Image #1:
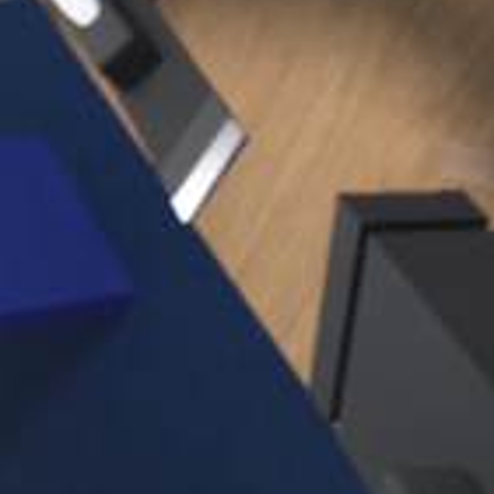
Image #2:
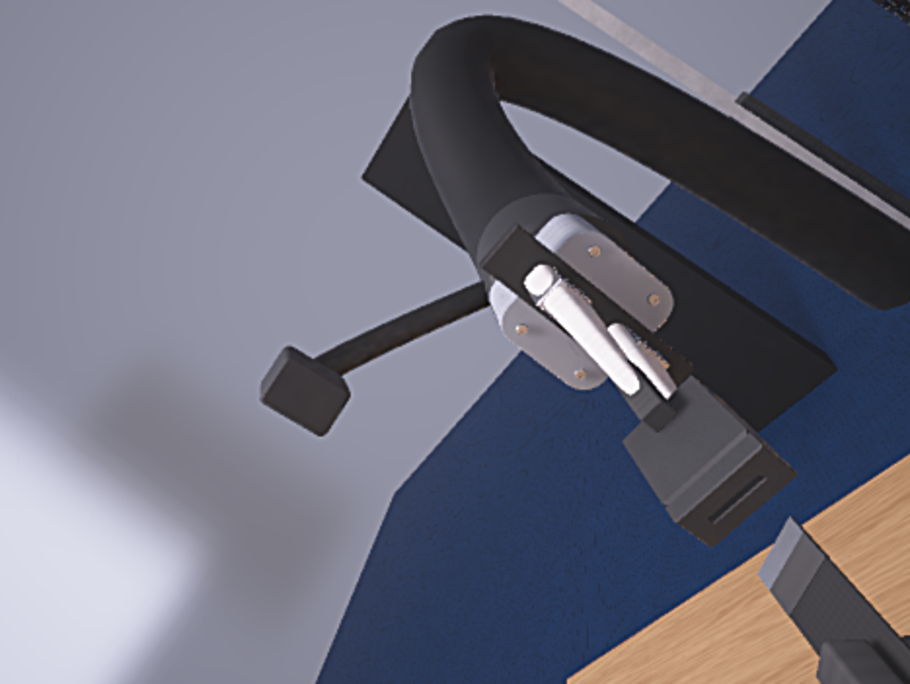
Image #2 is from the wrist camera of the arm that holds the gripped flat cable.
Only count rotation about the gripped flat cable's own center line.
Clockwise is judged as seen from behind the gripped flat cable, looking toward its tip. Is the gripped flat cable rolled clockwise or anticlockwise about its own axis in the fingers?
Clockwise
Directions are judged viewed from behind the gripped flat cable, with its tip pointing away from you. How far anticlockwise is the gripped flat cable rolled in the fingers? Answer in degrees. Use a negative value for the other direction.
-17.0
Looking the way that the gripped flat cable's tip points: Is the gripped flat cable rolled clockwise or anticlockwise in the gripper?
Clockwise
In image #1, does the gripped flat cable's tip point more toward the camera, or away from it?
Toward
